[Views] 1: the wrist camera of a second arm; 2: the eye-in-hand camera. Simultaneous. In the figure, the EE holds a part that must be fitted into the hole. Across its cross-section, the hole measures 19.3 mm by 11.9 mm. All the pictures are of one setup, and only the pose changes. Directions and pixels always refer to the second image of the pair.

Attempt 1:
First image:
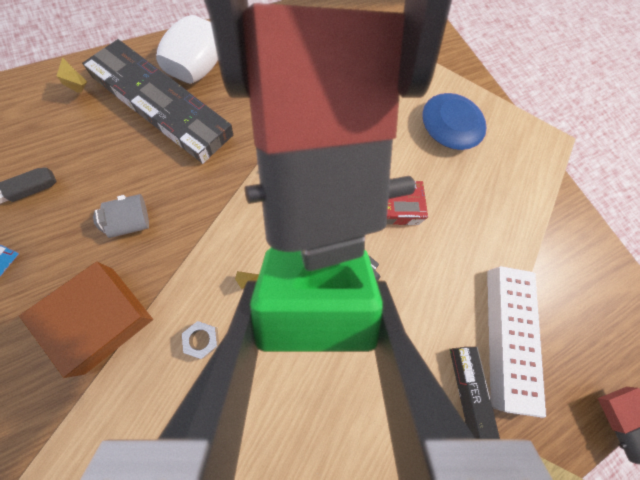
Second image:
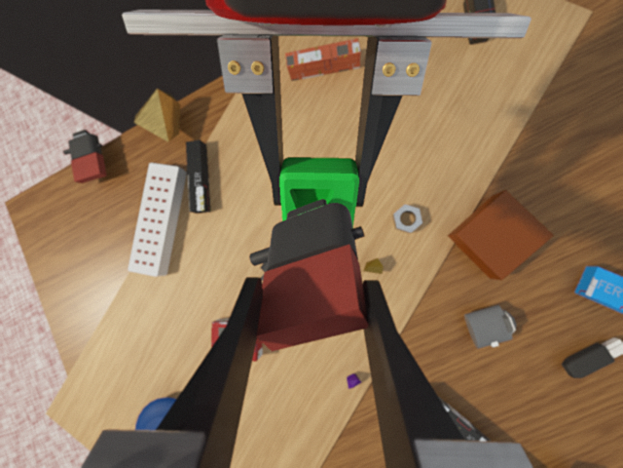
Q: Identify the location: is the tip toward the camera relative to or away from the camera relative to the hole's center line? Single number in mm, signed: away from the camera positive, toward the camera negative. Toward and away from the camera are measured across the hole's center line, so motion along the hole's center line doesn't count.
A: 4
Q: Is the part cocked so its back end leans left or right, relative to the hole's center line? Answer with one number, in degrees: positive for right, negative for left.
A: 2
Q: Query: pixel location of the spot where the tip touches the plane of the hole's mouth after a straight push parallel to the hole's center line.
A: [310, 208]
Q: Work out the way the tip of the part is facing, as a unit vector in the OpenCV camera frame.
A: [0.00, -0.66, 0.75]

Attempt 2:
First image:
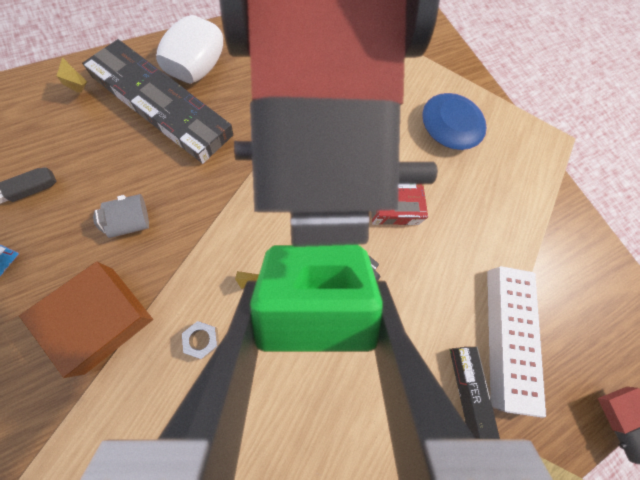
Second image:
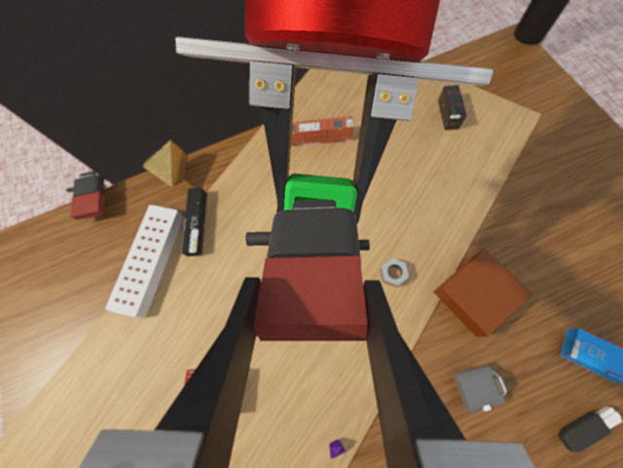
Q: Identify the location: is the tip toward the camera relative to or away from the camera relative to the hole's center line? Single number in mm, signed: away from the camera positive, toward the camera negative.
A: -5
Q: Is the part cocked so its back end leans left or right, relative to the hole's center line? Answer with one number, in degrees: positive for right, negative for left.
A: -1
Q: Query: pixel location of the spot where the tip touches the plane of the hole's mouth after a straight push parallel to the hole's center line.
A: [315, 198]
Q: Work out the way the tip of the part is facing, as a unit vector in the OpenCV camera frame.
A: [0.04, -0.70, 0.71]

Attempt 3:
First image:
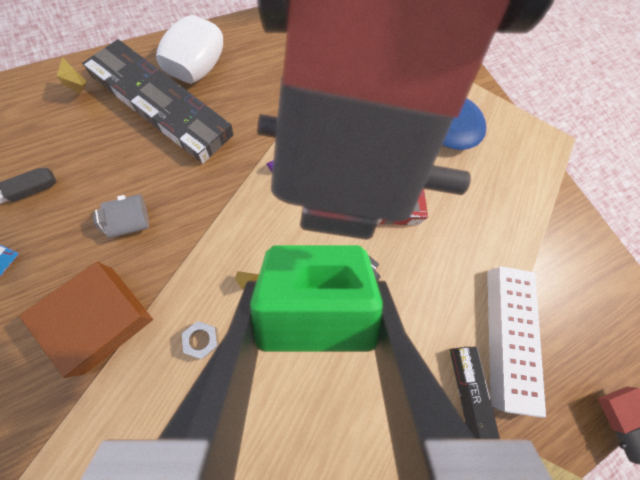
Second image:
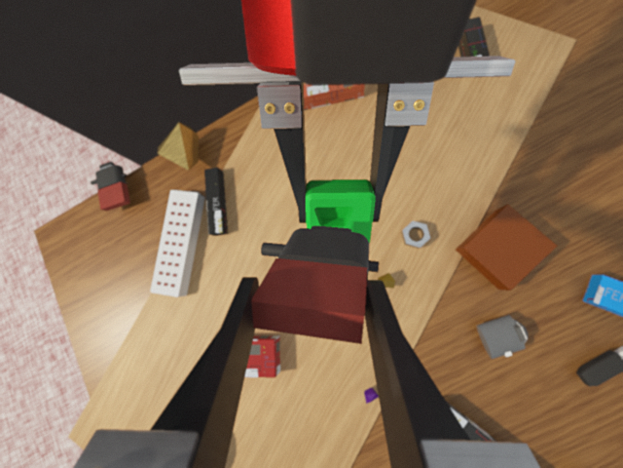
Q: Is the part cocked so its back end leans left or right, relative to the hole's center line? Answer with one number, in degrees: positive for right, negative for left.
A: -9
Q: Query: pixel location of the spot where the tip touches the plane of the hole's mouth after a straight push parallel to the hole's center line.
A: [330, 217]
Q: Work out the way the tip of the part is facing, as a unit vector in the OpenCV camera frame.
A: [0.20, -0.42, 0.89]
